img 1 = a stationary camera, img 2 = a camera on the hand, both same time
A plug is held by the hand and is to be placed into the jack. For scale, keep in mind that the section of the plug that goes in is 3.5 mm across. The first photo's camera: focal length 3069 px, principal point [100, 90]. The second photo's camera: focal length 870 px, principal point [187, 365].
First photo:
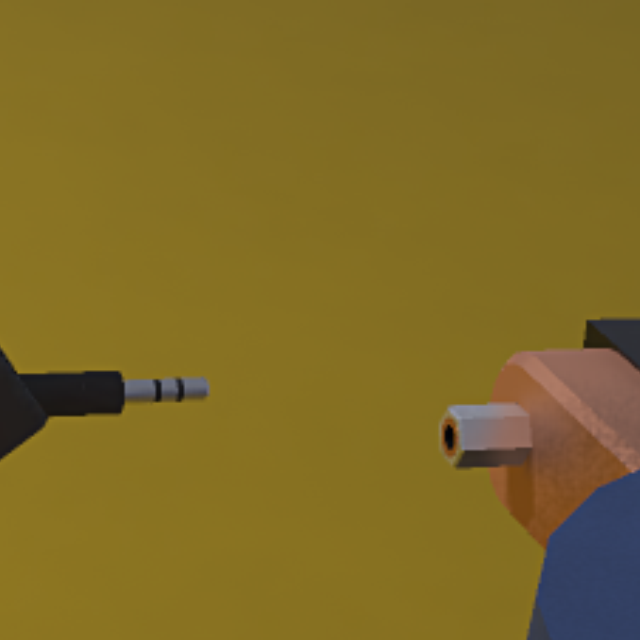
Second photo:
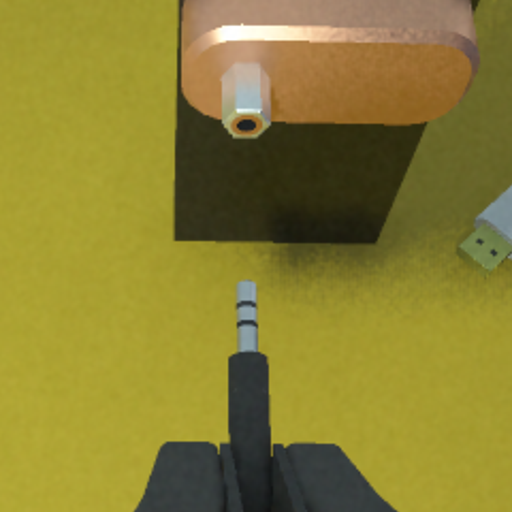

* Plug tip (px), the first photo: [206, 388]
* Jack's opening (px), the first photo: [449, 437]
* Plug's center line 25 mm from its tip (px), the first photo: [47, 395]
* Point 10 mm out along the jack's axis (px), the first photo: [390, 440]
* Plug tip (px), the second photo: [245, 283]
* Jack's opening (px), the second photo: [246, 125]
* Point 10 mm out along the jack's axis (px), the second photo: [247, 167]
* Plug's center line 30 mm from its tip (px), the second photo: [250, 454]
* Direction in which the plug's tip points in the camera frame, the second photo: [0.01, -0.92, 0.40]
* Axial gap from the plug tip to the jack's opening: 40.3 mm
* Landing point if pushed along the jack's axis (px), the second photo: [241, 93]
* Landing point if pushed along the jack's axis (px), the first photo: [452, 379]
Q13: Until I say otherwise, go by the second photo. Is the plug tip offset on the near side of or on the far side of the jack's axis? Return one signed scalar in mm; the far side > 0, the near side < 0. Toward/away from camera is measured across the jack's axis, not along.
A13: -9.2
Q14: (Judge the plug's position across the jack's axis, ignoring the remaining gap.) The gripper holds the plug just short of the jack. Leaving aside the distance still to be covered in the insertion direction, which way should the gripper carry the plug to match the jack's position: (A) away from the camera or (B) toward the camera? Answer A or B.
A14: A
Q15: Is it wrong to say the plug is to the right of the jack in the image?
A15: Yes
